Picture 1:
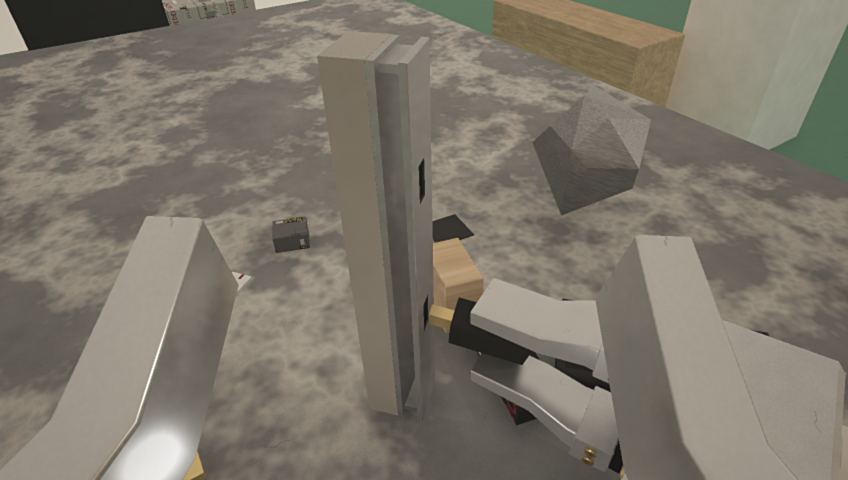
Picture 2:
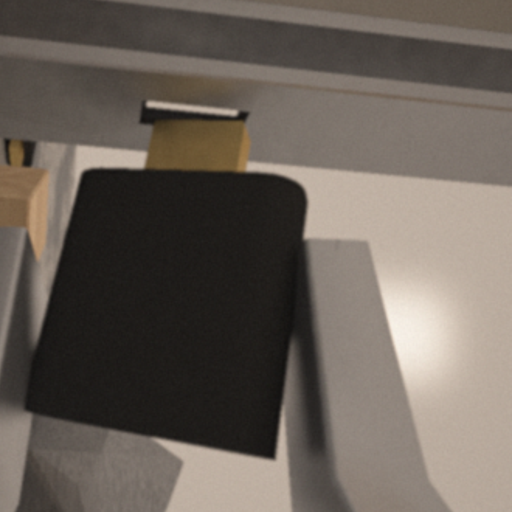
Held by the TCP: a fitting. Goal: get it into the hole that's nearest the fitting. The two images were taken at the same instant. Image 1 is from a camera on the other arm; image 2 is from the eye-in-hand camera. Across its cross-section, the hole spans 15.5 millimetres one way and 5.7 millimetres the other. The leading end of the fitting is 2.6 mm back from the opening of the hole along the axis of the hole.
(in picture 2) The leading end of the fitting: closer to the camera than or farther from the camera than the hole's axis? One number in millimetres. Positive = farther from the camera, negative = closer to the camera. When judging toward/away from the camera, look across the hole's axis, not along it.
-1.4
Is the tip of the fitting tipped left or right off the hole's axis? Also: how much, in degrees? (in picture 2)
right, 8.2°
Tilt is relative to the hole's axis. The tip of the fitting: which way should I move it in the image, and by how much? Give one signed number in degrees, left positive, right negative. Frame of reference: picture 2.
8.2°
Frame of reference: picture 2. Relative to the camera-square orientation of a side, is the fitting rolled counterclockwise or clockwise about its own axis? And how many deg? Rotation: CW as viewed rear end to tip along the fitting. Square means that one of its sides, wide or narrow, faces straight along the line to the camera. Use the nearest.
counterclockwise, 20.1°
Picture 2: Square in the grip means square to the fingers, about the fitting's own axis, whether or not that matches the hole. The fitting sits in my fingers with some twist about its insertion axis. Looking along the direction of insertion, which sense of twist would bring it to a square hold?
Clockwise
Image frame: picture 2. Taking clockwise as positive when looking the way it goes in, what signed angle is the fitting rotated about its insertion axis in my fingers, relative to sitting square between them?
-18.6°
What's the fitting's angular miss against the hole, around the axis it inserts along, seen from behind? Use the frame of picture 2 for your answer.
24.7 degrees counterclockwise
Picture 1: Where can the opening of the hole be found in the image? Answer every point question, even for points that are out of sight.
[426, 312]
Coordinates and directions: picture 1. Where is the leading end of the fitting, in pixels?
[430, 314]
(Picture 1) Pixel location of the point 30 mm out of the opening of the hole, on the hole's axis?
[489, 325]
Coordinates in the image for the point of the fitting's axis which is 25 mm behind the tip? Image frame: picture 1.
[482, 329]
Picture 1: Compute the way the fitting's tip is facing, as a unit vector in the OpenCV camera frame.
[-0.95, -0.26, 0.14]
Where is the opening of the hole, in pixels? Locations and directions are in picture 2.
[193, 118]
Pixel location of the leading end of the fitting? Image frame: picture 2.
[202, 128]
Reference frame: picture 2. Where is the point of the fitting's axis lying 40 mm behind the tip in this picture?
[154, 380]
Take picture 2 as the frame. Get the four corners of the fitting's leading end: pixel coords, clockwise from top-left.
[156, 120], [243, 120], [249, 137], [165, 136]
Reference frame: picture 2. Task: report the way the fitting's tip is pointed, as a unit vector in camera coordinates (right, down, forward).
[0.19, -0.93, 0.31]
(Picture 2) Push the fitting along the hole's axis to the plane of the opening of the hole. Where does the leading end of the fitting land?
[203, 114]
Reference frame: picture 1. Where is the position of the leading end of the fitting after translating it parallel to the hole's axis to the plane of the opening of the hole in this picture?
[425, 313]
